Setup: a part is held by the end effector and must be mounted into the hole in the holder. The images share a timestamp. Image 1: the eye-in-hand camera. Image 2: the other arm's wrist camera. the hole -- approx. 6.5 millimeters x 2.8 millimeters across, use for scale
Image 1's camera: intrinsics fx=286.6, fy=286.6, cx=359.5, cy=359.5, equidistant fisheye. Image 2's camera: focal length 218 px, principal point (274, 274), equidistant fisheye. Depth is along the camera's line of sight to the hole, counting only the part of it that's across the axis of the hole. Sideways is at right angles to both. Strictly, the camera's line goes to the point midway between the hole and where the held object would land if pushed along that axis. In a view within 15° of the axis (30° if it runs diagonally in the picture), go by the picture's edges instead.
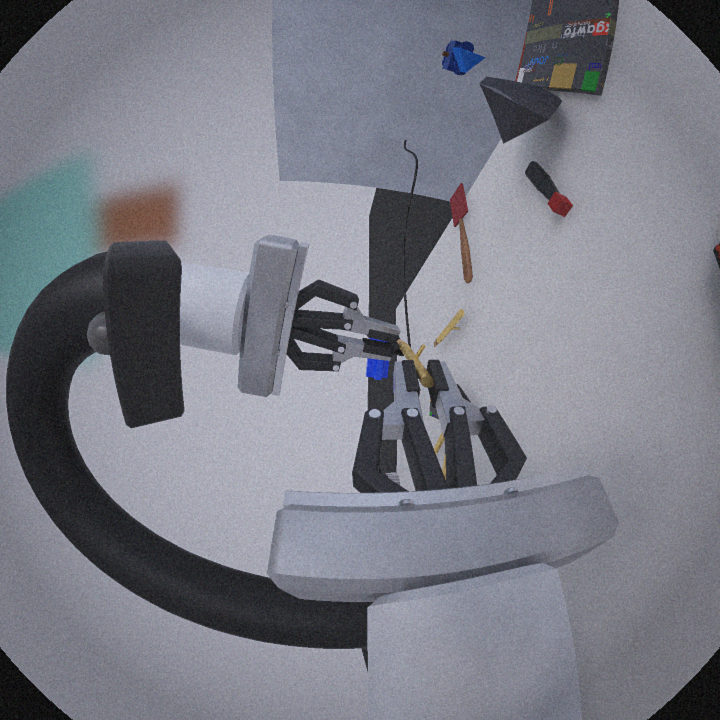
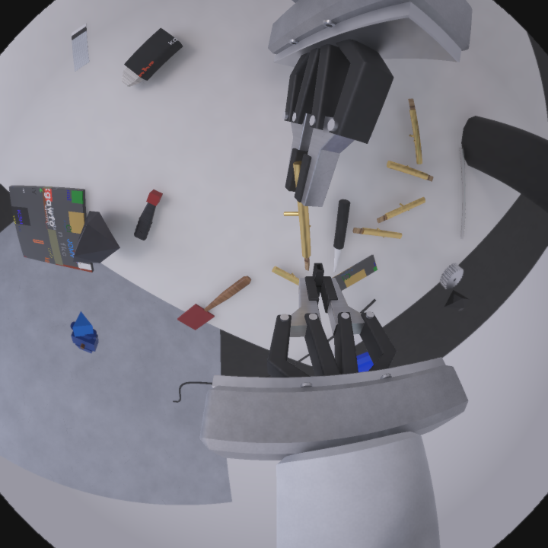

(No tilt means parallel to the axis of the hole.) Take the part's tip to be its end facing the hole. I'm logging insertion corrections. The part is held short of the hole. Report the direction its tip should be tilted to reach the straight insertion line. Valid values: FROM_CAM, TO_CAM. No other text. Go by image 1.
TO_CAM

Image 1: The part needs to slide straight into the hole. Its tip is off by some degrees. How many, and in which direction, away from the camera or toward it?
8.7 degrees, away from the camera.

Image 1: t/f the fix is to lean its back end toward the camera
false

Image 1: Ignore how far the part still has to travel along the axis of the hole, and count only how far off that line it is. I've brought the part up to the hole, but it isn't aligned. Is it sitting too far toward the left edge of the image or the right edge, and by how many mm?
The right edge, 4.3 mm

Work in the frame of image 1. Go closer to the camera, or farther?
Farther.

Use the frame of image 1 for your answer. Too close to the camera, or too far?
Too close.

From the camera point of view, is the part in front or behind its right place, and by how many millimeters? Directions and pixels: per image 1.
In front, 6.8 mm
